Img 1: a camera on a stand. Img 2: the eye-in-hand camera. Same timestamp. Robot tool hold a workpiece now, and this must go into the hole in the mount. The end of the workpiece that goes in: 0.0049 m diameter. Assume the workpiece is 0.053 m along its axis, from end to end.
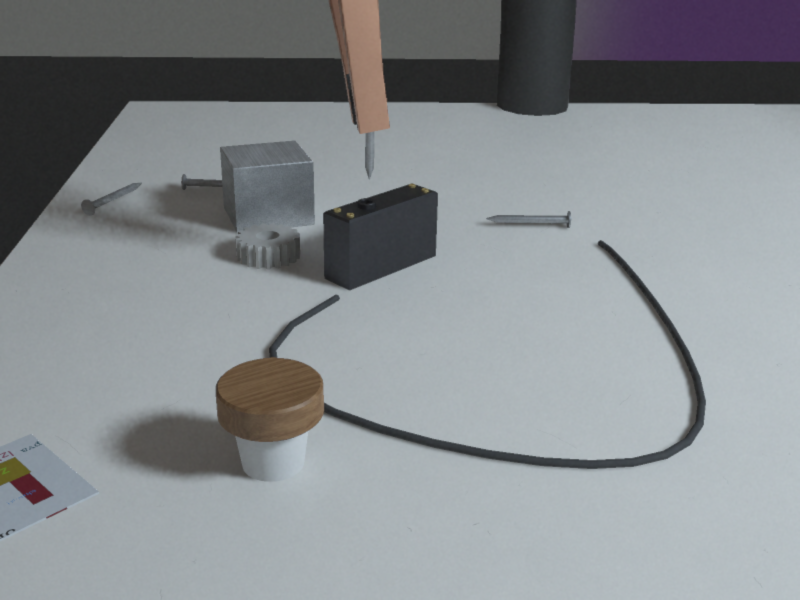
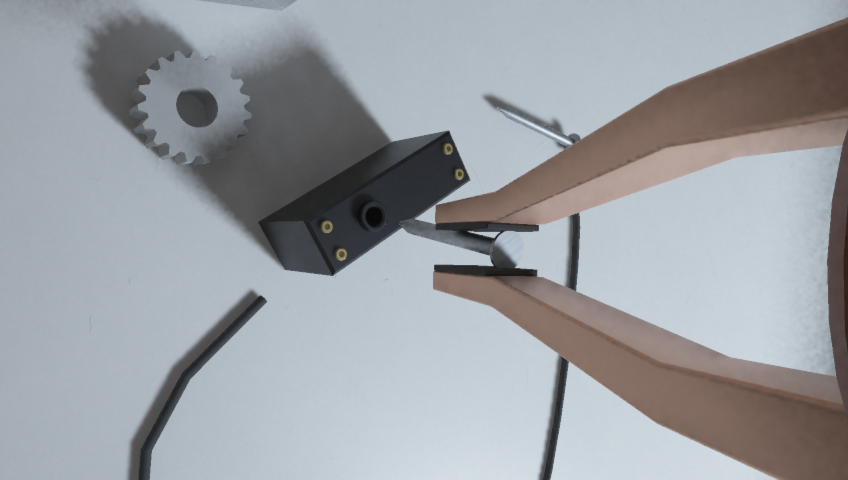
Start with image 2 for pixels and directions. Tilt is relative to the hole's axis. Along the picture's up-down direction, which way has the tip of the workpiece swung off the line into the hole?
Upward
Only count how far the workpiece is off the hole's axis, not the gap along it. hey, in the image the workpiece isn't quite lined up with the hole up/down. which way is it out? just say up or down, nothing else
down
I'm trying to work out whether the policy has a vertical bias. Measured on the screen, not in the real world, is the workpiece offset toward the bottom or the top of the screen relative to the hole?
Bottom
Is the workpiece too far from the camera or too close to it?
Too far from the camera, by 1 mm.
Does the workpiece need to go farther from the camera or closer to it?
Closer to the camera, by 1 mm.
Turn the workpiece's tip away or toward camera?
toward
